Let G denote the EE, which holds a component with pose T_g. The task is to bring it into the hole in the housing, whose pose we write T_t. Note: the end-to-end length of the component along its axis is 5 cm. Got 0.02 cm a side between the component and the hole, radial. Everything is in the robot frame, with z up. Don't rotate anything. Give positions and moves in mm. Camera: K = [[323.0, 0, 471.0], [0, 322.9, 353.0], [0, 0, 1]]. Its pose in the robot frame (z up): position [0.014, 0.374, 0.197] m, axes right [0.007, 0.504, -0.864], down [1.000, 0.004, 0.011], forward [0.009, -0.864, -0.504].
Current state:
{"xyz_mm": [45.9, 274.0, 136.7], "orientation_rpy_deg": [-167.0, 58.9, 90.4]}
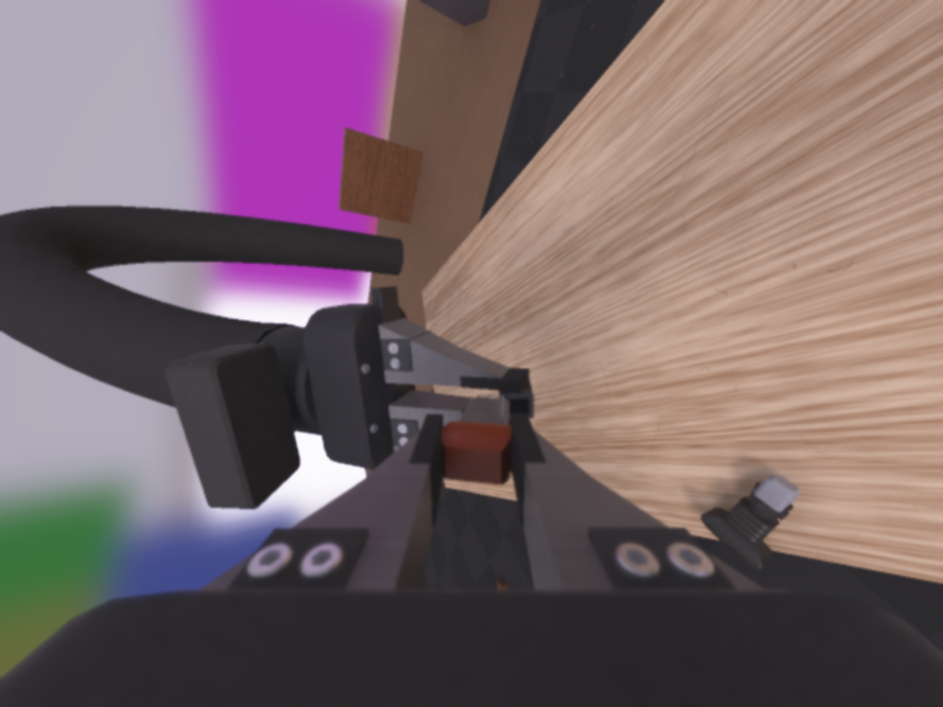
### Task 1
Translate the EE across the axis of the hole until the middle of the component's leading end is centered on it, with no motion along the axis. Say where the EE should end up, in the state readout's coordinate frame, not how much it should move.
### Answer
[48.9, 280.2, 126.9]

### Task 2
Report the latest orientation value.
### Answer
[-167.0, 58.9, 90.4]
